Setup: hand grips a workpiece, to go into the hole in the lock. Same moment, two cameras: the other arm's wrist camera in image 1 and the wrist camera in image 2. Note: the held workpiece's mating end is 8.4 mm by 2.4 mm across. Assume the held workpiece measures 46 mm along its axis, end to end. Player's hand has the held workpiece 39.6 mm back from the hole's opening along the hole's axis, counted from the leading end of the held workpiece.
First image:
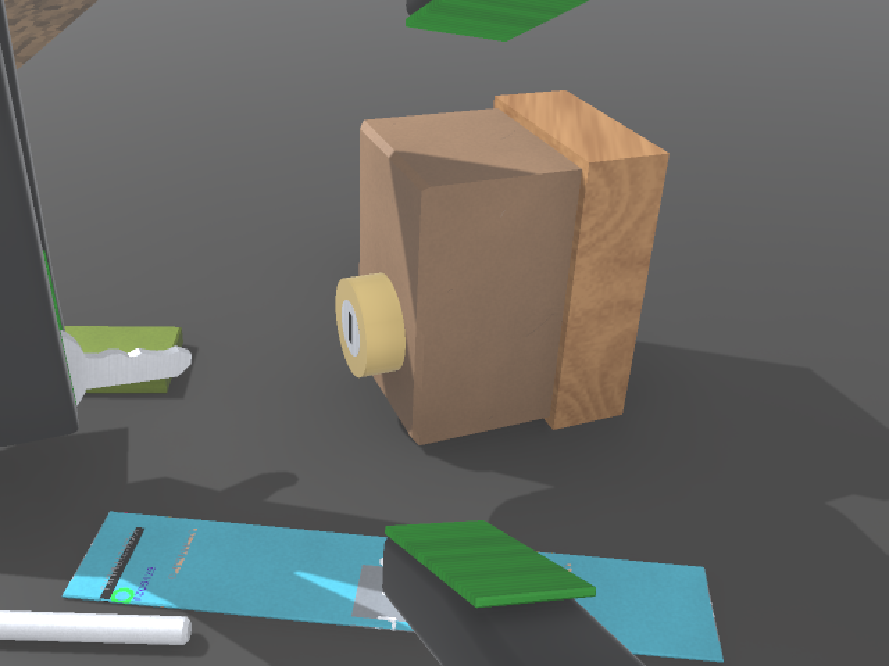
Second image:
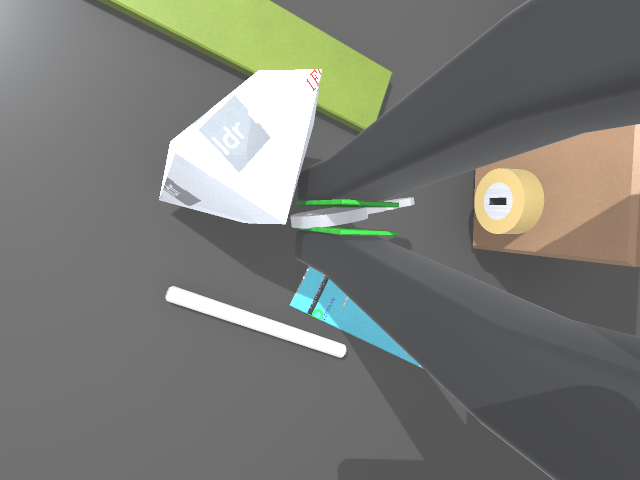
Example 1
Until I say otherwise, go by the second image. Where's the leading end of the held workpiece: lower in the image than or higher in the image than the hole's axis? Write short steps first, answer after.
Tip at [411, 200], hole at [497, 201]
Gap along the axis ≈ 39.6 mm
Pushed straight in, it lands at [497, 203]
Its miss has a component of 1.9 px down in the image
Scale that way ≈ 2.62 px/mm
Offset = 1.9 / 2.62 = 0.7 mm
Final answer: lower
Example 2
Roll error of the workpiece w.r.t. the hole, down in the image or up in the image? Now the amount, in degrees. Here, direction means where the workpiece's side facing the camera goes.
0°
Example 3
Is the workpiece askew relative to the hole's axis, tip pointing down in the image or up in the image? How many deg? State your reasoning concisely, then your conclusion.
Tip at [411, 200]
30 mm back along its center line: [341, 214]
If it were straight, that would be at [333, 199]
The difference has a component of 14.7 px down in the image
At about 3.17 px/mm, that's 14.7 / 3.17 = 4.6 mm
Its tail end leans asin(4.6 / 30) = 9° that way, so its tip points up in the image
Final answer: up, 9°
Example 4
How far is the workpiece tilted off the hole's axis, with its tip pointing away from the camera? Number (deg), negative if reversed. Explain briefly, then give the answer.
If it were straight, the workpiece would be seen about 55° from end-on
It's seen about 47° from end-on
Its tail end leans 55 - 47 = 8° toward the camera, so its tip points away from the camera
Final answer: +8
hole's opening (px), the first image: [350, 328]
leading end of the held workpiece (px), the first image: [189, 356]
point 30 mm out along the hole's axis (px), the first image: [230, 348]
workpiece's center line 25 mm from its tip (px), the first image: [78, 371]
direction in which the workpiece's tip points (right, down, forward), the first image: [0.83, -0.11, 0.55]
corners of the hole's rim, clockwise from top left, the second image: [489, 197], [506, 197], [506, 204], [489, 204]
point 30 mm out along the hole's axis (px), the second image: [434, 199]
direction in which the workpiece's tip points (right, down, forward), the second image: [0.84, -0.18, 0.52]
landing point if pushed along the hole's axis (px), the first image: [351, 329]
